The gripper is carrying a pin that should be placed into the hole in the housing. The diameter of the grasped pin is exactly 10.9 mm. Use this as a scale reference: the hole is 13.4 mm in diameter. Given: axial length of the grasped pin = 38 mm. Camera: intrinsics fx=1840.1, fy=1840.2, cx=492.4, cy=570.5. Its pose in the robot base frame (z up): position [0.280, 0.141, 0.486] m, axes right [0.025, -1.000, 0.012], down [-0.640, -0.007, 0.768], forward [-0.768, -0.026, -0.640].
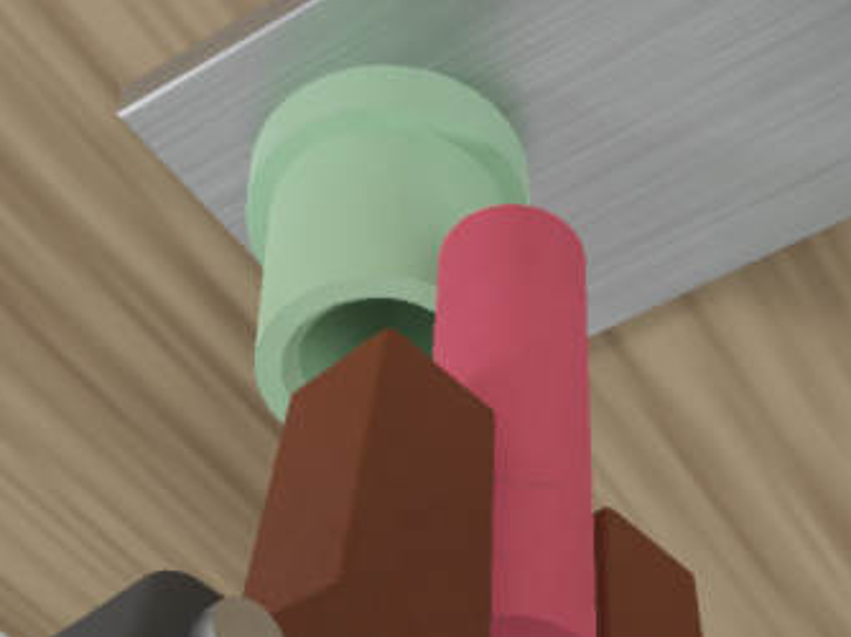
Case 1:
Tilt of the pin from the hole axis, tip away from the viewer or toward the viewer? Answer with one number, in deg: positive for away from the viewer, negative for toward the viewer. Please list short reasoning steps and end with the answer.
If it were straight, the pin would be seen about 41° from end-on
It's seen about 39° from end-on
Its rear end leans 41 - 39 = 2° toward the viewer, so its tip points away from the viewer
So: 2
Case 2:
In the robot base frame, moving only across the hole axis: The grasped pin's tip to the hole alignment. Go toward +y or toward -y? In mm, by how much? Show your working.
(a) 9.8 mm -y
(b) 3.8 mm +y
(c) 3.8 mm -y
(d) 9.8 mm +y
Move to the right ≈ -9.8 mm, along [0.00, -1.00, 0.00]
Move away from the viewer ≈ 11.7 mm, along [-1.00, 0.00, 0.00]
y: -9.8 × -1.0 + 11.7 × 0.0 = 9.8 mm
So: d
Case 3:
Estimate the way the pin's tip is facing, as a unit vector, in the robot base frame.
[-0.02, -0.03, -1.00]
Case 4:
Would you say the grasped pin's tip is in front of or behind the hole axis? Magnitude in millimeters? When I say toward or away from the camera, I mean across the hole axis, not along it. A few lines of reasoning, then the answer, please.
Tip at (512, 263), hole at (382, 372)
Gap along the axis ≈ 0.3 mm
Pushed straight in, it lands at (512, 260)
Its miss has a component of 113.8 px toward the viewer
Scale that way ≈ 9.75 px/mm
Offset = 113.8 / 9.75 = 11.7 mm
So: 11.7 mm in front
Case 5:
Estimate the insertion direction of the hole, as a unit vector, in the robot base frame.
[0.00, 0.00, -1.00]
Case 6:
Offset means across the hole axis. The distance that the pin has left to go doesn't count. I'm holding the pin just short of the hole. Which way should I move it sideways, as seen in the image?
Left.
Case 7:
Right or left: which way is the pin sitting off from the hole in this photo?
right
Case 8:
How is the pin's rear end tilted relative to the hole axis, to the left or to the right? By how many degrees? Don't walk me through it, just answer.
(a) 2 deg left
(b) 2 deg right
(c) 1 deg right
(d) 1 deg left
a
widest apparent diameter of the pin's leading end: 147 px
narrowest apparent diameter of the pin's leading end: 115 px
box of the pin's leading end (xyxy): [438, 204, 585, 319]
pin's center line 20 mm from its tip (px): (509, 456)
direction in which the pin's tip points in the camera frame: [0.02, -0.75, 0.66]
